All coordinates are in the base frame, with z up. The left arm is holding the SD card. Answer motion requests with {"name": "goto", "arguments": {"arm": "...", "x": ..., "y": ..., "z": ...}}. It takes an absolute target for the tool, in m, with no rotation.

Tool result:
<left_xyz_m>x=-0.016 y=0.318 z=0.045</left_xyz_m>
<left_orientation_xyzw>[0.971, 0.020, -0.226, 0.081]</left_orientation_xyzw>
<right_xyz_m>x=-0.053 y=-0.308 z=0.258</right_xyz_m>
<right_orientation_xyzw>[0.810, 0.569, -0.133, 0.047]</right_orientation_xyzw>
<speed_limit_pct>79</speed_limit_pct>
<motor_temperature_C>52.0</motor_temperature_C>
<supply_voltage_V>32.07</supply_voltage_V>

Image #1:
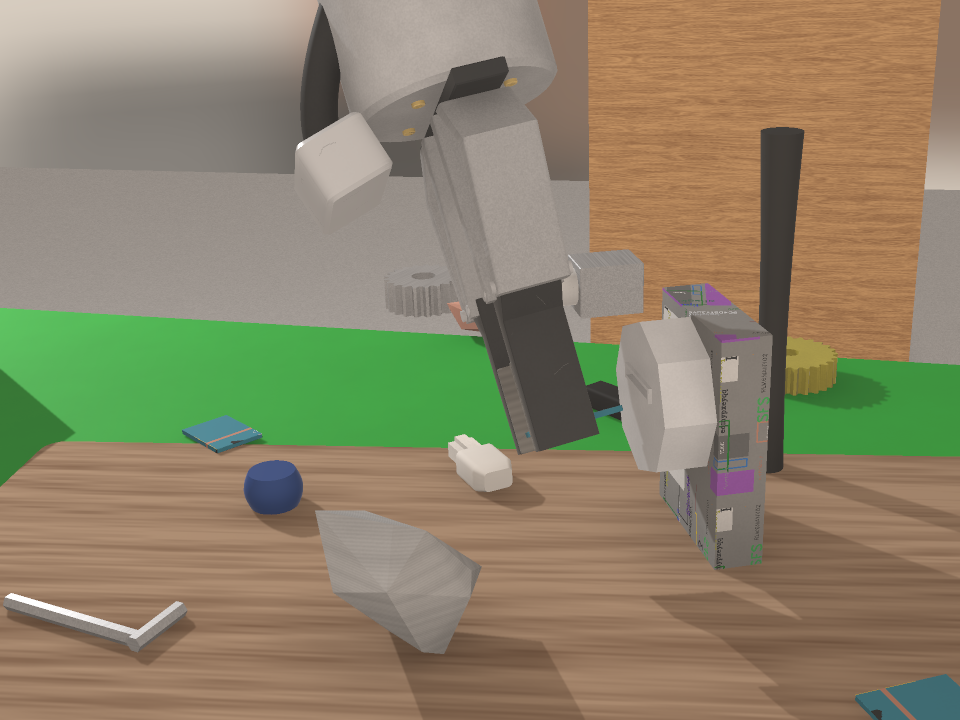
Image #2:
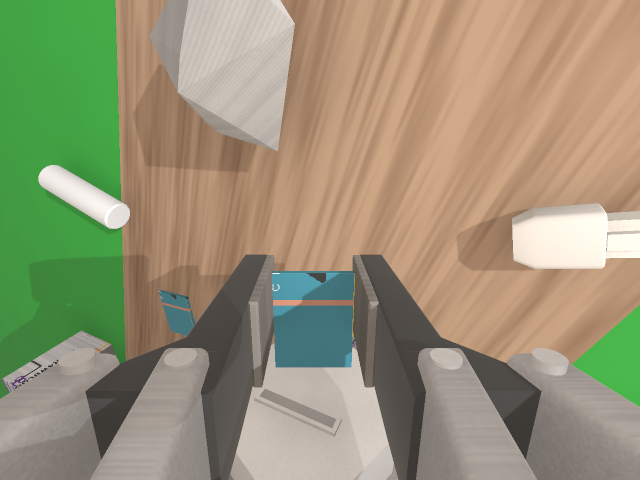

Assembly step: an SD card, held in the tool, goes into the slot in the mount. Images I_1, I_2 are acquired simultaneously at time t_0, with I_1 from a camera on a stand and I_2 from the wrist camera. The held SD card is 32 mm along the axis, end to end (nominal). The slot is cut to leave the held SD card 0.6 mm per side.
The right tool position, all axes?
x=-0.053 y=-0.308 z=0.258
